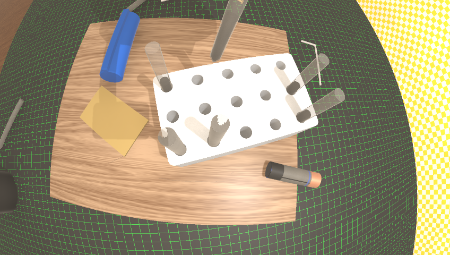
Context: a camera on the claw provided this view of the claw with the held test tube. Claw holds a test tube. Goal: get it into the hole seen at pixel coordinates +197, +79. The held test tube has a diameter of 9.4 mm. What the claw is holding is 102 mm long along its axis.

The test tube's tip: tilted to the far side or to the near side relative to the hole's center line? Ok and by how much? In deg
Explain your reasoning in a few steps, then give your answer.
Tip at (213, 61)
50 mm back along its center line: (228, 24)
If it were straight, that would be at (219, 19)
The difference has a component of 3.2 px to the near side
At about 1.09 px/mm, that's 3.2 / 1.09 = 2.9 mm
Its rear end leans asin(2.9 / 50) = 3° that way, so its tip points to the far side
=> 3° to the far side

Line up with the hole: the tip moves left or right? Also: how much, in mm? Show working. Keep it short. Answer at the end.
Tip at (213, 61), hole at (197, 79)
Gap along the axis ≈ 9.8 mm
Pushed straight in, it lands at (213, 66)
Its miss has a component of 14.7 px right
Scale that way ≈ 1.14 px/mm
Offset = 14.7 / 1.14 = 12.9 mm
=> 12.9 mm left

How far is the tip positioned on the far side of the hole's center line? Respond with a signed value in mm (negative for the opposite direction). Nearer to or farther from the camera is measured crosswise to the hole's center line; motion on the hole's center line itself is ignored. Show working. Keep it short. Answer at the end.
Tip at (213, 61), hole at (197, 79)
Gap along the axis ≈ 9.8 mm
Pushed straight in, it lands at (213, 66)
Its miss has a component of 13.5 px to the far side
Scale that way ≈ 0.99 px/mm
Offset = 13.5 / 0.99 = 13.6 mm
=> +13.6

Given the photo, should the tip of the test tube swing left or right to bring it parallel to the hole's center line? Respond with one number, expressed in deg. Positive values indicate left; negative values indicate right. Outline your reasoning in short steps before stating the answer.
Tip at (213, 61)
50 mm back along its center line: (228, 24)
If it were straight, that would be at (219, 19)
The difference has a component of 9.2 px right
At about 1.6 px/mm, that's 9.2 / 1.6 = 5.7 mm
Its rear end leans asin(5.7 / 50) = 7° that way, so its tip points left
=> -7
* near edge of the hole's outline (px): (197, 85)
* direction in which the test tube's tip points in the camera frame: [-0.23, 0.16, 0.96]
